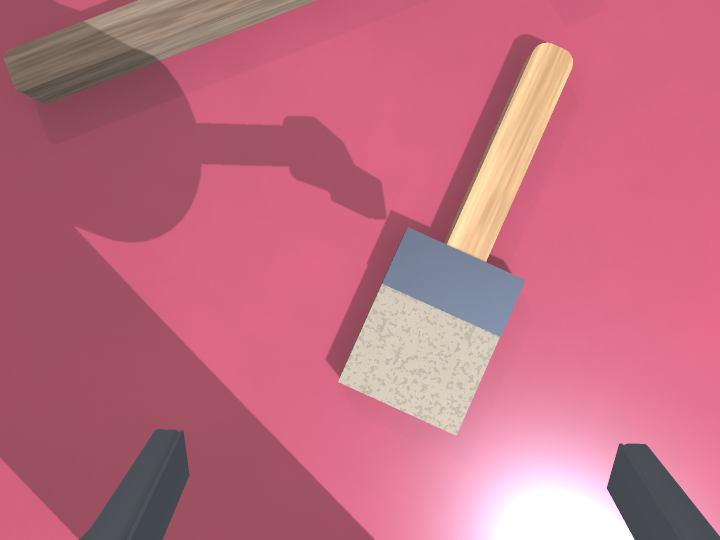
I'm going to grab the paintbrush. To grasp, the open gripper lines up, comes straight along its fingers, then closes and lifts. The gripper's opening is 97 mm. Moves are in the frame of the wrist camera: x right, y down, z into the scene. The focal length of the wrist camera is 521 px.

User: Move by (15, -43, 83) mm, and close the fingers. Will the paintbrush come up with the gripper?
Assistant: No.

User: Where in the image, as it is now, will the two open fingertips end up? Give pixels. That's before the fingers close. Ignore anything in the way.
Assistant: (297, 266) and (547, 273)

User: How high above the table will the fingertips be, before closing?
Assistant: 29 mm
